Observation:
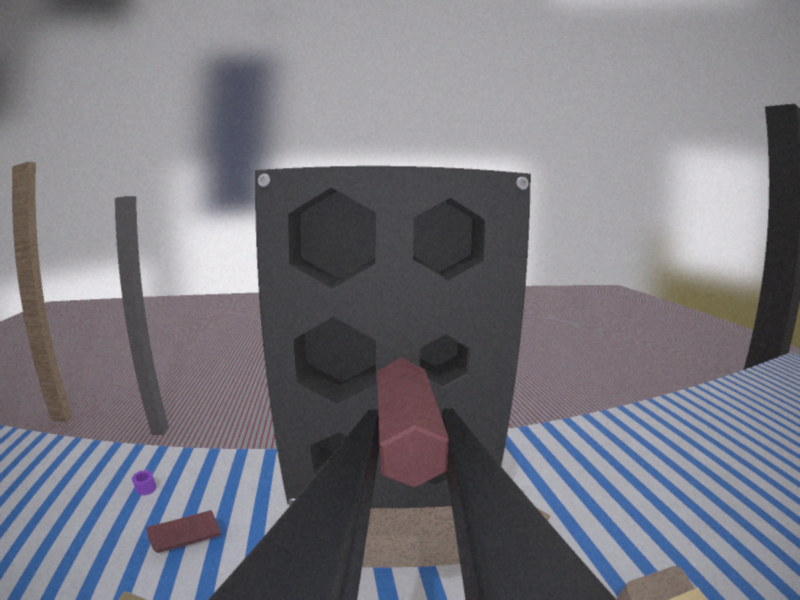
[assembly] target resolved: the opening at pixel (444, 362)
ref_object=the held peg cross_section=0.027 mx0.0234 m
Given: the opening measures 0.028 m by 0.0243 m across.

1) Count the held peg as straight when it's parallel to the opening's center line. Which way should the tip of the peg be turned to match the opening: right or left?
Right
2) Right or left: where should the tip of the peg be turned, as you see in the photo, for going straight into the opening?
right
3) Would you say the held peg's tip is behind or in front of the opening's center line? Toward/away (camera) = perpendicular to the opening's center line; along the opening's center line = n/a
Behind
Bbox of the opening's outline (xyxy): [419, 337, 468, 385]
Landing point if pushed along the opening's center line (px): (401,379)
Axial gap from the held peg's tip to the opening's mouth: 0.0024 m
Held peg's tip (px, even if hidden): (401,381)
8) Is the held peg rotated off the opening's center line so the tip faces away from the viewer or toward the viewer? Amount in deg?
2° away
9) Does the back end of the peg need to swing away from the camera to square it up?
Yes
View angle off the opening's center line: 24°
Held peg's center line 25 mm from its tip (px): (405,404)
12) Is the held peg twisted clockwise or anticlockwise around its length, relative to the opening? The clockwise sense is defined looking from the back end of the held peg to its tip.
Anticlockwise
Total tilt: 2°
